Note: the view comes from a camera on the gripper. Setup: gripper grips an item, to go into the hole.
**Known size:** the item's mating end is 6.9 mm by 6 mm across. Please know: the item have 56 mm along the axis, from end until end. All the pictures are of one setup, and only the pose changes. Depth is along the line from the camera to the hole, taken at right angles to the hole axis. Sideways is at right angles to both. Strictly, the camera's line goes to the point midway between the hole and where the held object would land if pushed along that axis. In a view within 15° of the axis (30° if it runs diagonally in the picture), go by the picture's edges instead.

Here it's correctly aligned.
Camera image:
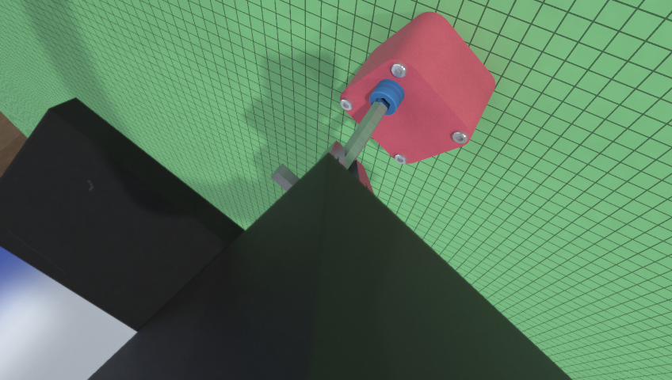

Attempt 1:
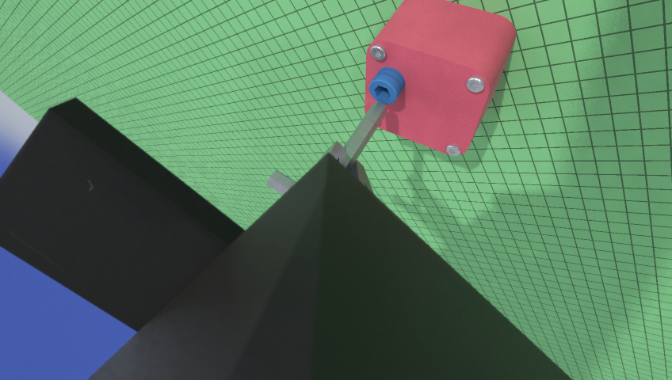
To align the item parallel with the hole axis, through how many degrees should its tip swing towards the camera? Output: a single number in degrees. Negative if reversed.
0
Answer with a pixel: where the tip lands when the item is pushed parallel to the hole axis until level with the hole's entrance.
(382, 104)
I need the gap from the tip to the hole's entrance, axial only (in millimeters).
1.4

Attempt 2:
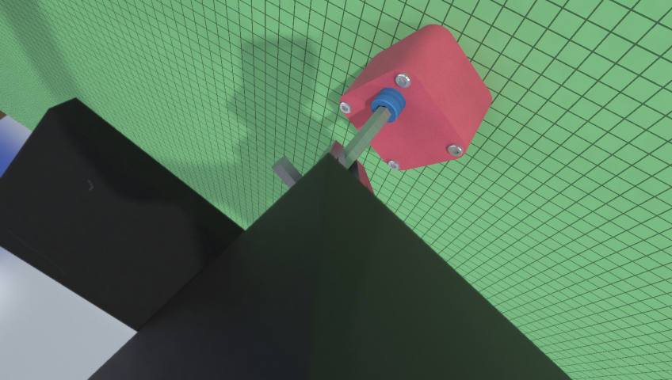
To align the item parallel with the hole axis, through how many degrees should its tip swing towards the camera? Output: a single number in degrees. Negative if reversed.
1
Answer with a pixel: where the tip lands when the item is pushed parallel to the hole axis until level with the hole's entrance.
(385, 110)
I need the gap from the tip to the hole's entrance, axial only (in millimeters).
1.0

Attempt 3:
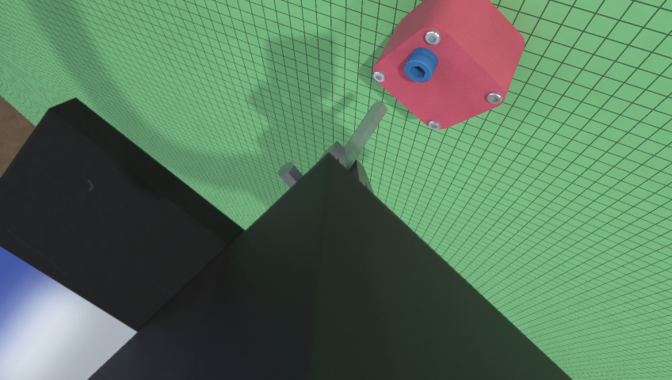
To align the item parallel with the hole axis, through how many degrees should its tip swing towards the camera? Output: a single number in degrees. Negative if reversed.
4
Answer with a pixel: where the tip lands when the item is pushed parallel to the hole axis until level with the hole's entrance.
(401, 68)
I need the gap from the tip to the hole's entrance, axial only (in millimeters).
23.1

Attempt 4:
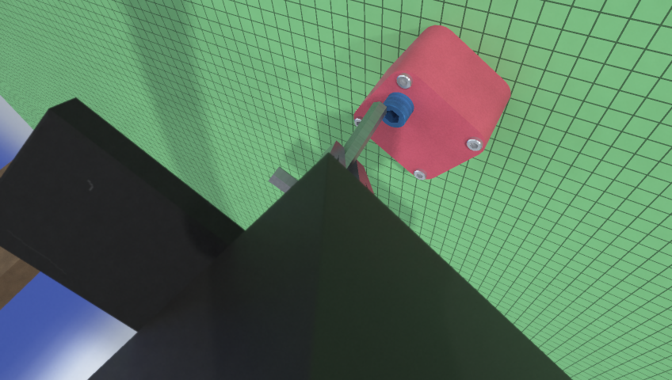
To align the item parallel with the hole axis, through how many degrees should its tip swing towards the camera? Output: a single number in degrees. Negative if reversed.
-1
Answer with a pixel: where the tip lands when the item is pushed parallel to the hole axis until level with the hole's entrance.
(380, 106)
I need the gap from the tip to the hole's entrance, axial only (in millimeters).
0.3

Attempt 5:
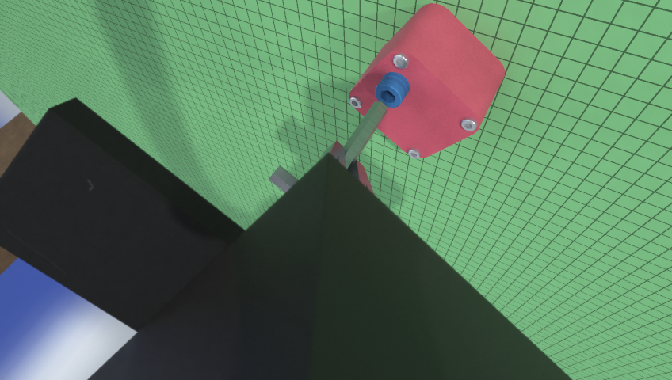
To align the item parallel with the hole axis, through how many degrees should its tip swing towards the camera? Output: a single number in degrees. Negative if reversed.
0
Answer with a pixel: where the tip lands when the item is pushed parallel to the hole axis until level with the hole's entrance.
(387, 97)
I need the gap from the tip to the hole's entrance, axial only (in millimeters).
6.0

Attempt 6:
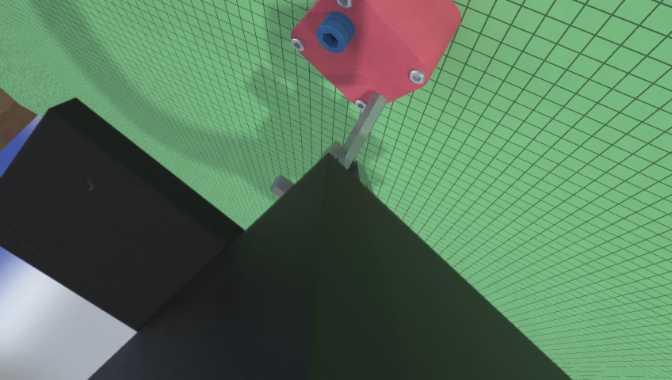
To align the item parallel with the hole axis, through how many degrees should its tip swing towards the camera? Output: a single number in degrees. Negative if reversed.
-5
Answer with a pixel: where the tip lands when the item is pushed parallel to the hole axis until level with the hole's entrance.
(381, 95)
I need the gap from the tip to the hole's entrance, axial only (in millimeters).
1.5
